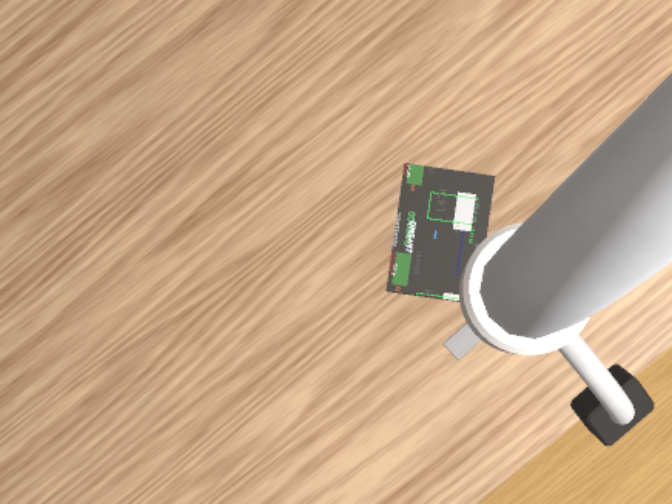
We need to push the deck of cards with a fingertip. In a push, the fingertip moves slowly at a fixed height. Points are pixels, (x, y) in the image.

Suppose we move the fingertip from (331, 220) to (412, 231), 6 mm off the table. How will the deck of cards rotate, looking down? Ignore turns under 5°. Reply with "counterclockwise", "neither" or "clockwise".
neither
